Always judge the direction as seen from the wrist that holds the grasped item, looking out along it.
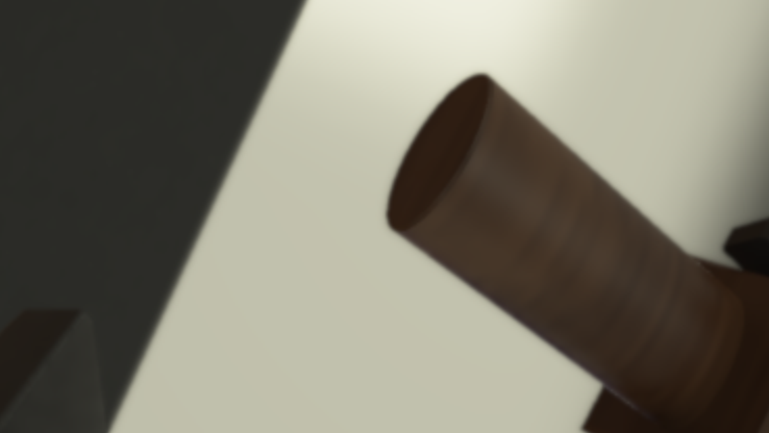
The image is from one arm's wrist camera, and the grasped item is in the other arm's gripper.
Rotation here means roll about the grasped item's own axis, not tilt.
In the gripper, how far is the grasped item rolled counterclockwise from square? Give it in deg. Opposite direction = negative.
6
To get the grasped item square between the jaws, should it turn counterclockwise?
No
